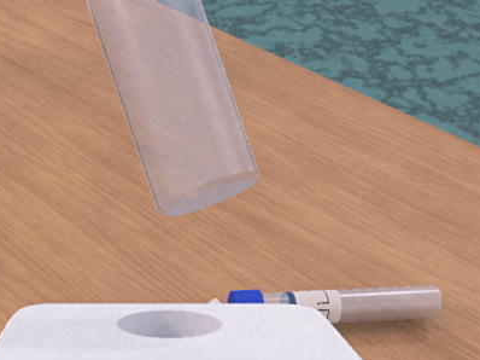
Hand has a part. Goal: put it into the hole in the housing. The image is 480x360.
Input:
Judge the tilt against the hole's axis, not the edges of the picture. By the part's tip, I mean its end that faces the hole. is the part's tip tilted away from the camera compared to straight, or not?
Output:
no

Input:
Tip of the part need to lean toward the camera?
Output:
No

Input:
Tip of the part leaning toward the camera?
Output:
Yes

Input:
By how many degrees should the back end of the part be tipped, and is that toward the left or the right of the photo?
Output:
20°, toward the right.

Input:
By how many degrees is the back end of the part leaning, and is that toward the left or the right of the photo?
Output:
20°, toward the left.

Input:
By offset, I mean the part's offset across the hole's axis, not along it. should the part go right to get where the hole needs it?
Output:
no

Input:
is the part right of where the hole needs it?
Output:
yes
